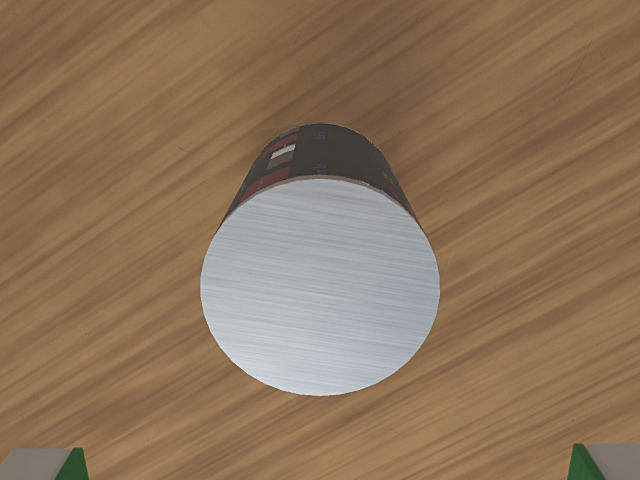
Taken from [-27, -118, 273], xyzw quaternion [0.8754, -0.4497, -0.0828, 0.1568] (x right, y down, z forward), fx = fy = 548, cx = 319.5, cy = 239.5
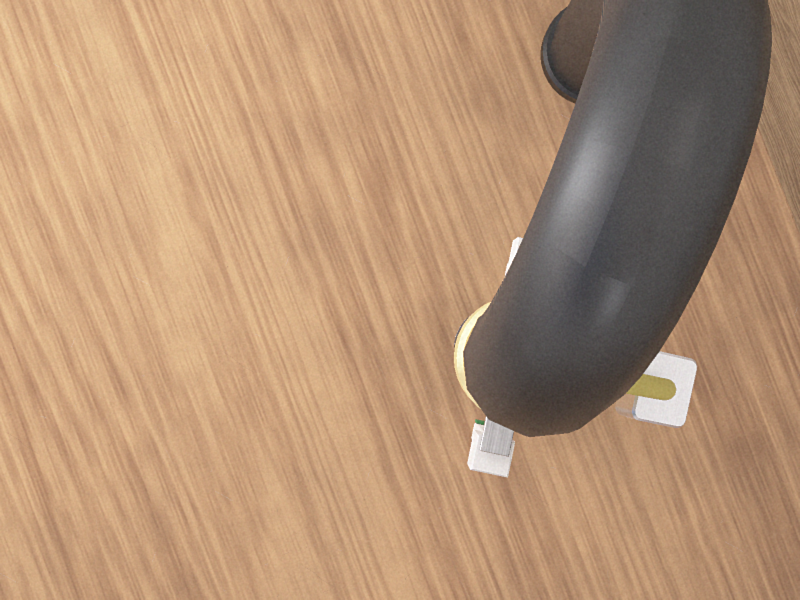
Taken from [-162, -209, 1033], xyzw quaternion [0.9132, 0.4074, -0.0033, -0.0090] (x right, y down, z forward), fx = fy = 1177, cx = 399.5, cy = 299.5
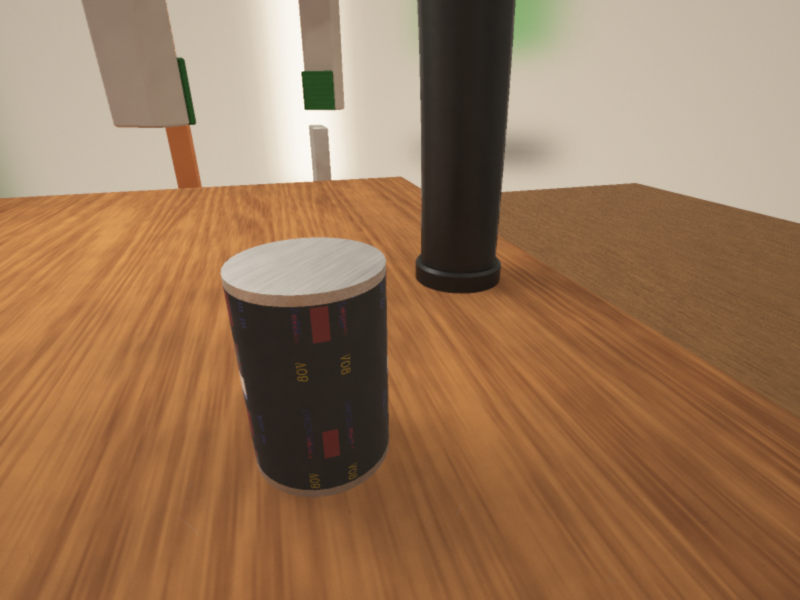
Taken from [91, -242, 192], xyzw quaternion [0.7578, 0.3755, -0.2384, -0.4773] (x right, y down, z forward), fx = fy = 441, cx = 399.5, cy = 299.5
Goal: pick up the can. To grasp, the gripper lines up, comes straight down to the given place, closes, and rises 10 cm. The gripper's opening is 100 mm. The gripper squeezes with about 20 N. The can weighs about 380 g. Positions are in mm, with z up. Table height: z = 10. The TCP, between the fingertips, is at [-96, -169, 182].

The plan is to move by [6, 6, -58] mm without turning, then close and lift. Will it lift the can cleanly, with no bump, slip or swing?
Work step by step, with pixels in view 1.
Open fingertips: [158, 310] and [487, 307]
Their height above the table: 114 mm
Way in: clear.
Between the pads: nothing. They close 4 mm short of it.
Answer: No.
